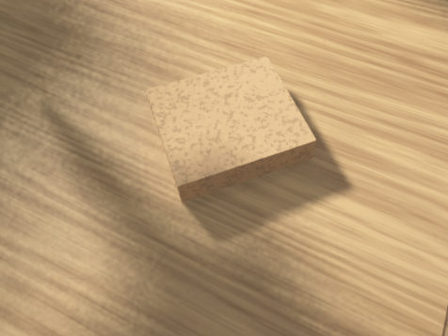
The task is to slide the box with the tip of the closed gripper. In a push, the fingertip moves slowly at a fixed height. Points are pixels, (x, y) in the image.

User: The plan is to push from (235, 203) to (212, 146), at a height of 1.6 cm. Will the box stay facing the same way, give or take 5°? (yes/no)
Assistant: no
